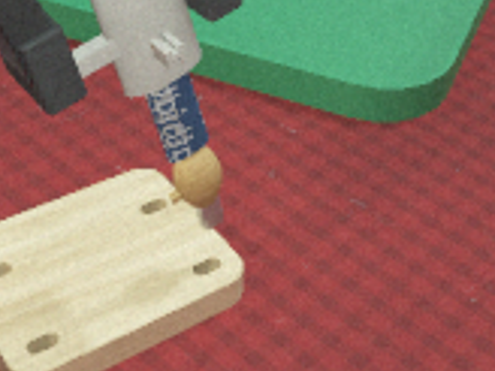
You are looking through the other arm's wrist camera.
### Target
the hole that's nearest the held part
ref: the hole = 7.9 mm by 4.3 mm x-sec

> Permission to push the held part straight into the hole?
Not yet. Swing the held part's upper end 14 degrees right and 5 degrees away from the camera, pivoting on its bottom. Shift the held part 1 mm left and 3 mm toward the camera. Then push it straight in.
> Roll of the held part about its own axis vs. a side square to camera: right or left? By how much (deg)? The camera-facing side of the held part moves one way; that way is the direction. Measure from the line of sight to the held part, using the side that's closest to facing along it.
Can't tell exactly from this view: probably between 1 degree right and 37 degrees right. A closer look or another angle would help.
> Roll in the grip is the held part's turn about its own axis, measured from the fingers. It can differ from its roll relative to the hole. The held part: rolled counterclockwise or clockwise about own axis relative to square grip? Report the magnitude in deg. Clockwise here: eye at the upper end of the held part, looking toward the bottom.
Hard to tell from this view: somewhere between 4 degrees clockwise and 32 degrees counterclockwise. I'd look again from closer, or from another side.
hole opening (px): [207, 266]
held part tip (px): [213, 223]
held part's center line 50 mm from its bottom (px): [162, 71]
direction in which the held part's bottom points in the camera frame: [0.19, 0.76, 0.62]
